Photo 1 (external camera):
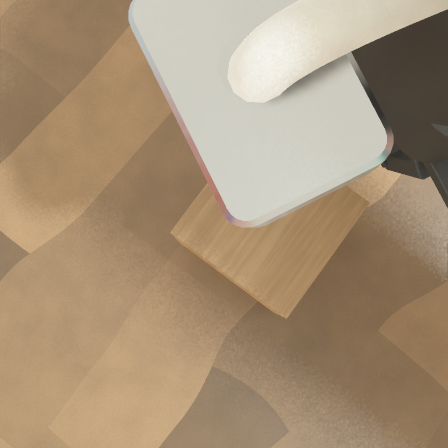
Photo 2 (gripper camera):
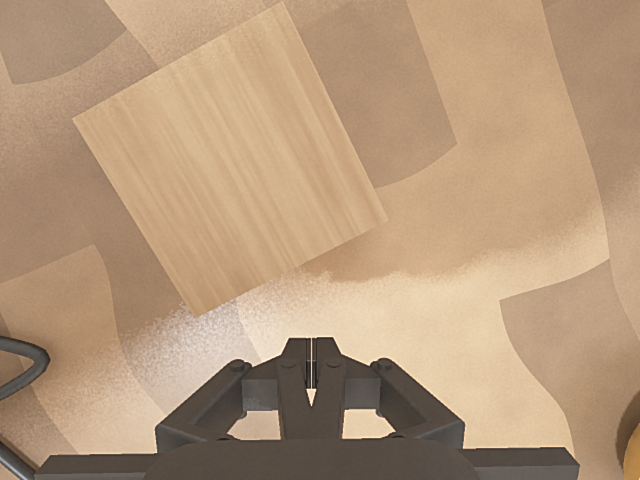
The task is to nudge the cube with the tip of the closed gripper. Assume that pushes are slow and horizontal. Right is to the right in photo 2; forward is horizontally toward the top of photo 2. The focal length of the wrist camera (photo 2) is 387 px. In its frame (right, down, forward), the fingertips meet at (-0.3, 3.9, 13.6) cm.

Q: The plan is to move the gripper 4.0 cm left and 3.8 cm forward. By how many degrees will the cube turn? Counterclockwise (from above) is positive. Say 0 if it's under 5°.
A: -31

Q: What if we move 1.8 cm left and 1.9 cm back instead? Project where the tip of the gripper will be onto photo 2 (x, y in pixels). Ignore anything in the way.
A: (261, 399)

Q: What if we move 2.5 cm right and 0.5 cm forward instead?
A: (382, 337)

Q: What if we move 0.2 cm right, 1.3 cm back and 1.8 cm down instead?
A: (317, 360)

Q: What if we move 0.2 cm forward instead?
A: (311, 345)

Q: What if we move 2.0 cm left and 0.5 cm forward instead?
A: (254, 336)

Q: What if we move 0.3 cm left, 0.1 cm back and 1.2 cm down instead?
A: (302, 339)

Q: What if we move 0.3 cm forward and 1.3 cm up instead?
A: (311, 362)
